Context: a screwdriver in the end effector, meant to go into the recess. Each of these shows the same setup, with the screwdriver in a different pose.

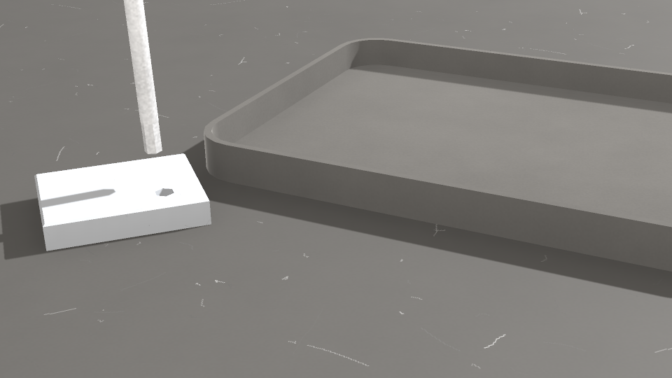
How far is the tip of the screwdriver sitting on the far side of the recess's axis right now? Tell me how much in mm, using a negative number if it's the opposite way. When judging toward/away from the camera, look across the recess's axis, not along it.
+7.5
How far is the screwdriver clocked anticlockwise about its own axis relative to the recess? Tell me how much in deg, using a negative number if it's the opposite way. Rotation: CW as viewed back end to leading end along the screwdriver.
+10

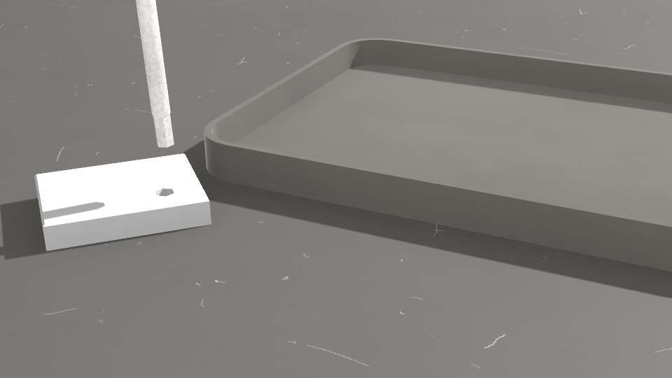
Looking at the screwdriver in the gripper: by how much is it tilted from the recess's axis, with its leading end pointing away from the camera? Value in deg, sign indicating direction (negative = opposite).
0
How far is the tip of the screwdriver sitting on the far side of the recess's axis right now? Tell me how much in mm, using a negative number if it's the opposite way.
+0.4
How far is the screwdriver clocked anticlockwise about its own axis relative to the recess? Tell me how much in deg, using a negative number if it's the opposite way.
0

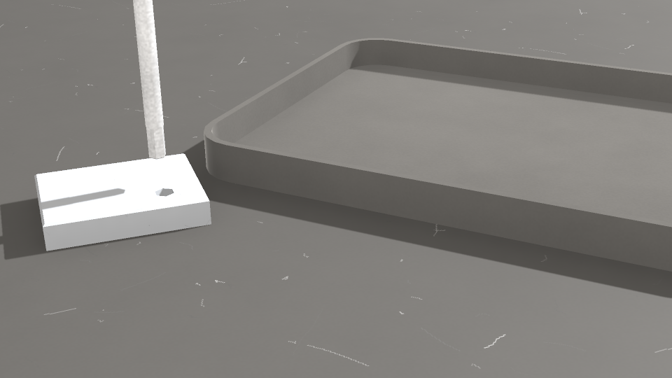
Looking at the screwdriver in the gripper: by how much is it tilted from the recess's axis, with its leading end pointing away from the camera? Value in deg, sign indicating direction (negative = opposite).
0
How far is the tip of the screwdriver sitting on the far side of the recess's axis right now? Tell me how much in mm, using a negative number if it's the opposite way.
+6.7
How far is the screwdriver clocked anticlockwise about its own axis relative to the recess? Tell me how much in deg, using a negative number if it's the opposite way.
-17

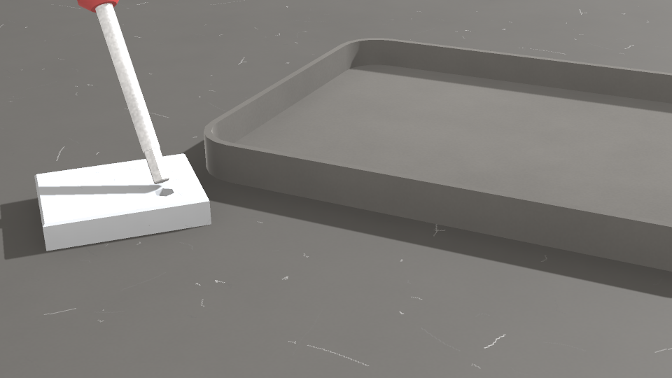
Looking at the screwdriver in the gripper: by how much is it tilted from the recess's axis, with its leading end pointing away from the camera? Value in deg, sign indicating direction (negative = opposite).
-33
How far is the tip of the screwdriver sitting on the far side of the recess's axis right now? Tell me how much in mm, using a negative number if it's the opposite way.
+3.7
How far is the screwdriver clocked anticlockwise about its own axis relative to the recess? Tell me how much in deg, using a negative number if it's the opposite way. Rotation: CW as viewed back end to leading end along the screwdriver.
0

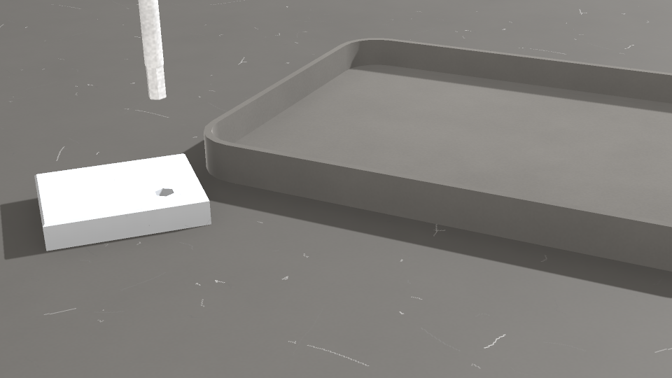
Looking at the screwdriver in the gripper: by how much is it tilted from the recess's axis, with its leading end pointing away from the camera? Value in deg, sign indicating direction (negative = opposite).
0
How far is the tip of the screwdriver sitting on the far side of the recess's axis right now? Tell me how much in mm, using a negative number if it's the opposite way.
+1.7
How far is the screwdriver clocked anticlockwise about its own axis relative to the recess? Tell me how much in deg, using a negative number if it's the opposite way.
0

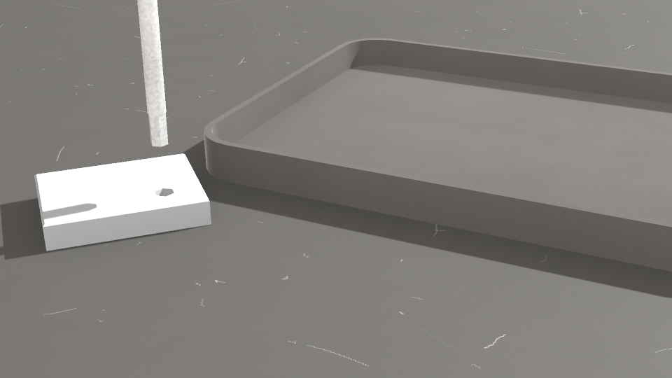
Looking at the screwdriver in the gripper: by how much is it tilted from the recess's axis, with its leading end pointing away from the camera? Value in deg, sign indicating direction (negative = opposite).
0
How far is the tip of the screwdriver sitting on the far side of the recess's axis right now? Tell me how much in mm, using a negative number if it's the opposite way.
+0.1
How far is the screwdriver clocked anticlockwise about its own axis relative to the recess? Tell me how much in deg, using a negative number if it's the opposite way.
0

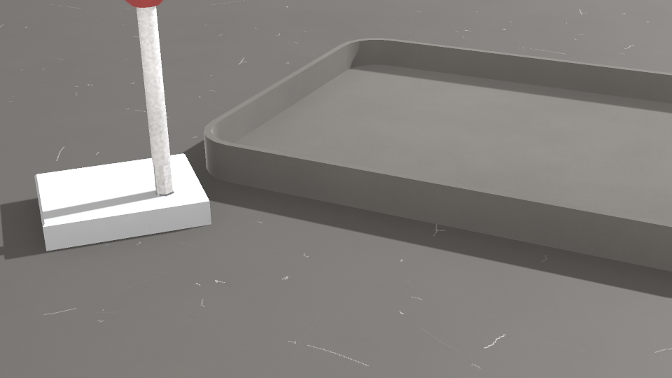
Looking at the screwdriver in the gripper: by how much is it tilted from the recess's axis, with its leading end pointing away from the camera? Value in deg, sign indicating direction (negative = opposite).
0
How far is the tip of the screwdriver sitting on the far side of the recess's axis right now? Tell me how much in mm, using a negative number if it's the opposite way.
0.0
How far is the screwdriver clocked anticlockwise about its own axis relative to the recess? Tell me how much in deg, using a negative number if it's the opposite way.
0

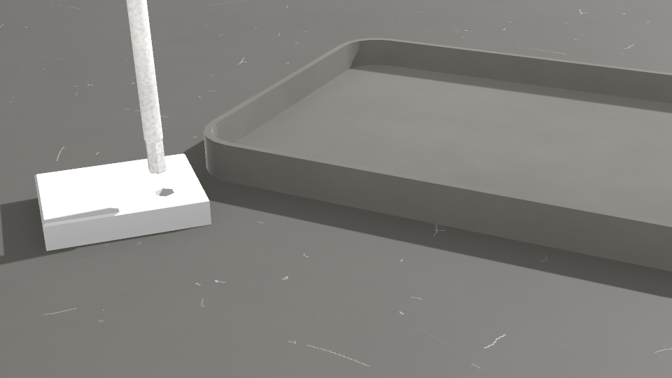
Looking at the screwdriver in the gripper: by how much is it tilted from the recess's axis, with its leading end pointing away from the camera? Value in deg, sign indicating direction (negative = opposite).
-2
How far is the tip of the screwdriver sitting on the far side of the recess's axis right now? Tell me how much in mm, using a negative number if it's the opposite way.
-6.3
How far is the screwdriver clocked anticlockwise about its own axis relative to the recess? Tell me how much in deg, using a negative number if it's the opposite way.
0
